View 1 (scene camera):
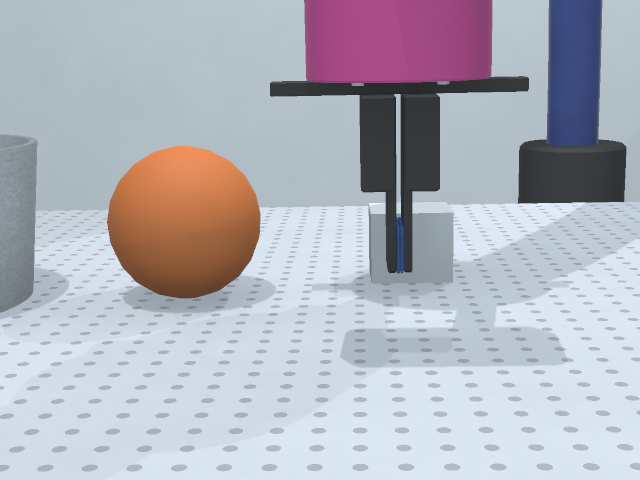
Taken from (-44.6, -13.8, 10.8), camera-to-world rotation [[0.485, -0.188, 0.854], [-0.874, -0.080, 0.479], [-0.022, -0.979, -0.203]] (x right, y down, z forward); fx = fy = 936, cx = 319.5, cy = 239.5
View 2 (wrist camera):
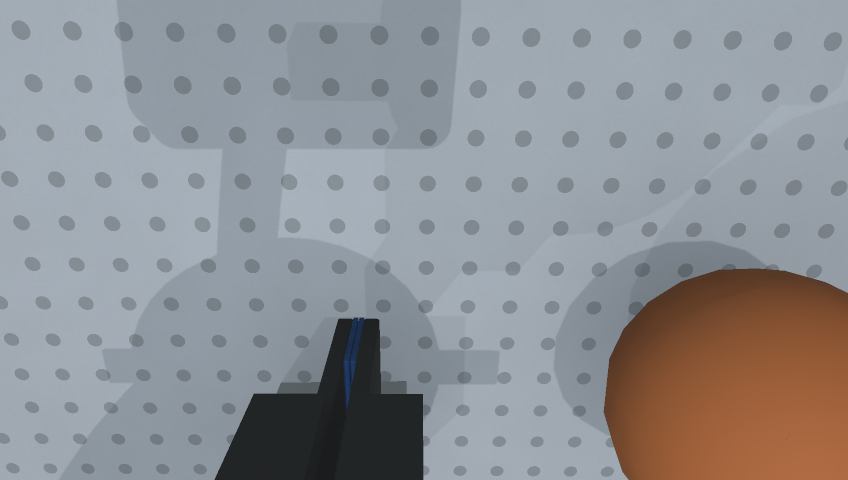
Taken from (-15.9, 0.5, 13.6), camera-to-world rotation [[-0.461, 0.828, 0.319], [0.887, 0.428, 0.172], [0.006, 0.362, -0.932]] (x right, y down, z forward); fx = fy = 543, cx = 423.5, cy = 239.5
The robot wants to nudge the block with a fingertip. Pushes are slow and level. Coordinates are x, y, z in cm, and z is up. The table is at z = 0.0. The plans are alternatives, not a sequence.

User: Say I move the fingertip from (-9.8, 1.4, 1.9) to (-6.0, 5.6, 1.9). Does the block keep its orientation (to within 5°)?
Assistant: No

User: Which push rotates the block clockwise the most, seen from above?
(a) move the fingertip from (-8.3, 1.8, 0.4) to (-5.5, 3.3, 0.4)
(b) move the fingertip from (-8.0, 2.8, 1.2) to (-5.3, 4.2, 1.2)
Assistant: (b)

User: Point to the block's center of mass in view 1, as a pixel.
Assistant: (409, 241)

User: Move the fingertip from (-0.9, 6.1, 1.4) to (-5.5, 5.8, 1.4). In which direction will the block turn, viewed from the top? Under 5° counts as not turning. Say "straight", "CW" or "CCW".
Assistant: CCW

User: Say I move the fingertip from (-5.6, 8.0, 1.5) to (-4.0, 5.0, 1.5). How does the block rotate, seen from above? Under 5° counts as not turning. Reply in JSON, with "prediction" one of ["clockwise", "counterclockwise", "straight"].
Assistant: {"prediction": "clockwise"}

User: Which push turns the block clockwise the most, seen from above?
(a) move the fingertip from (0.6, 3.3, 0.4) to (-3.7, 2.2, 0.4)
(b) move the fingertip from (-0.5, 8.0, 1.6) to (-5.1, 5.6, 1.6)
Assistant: (a)

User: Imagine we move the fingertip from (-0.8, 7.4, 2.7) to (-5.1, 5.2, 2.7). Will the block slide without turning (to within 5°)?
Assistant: No.

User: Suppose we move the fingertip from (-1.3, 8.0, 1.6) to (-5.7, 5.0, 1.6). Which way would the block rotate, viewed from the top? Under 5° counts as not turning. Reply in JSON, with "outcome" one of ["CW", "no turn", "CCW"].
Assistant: {"outcome": "CCW"}
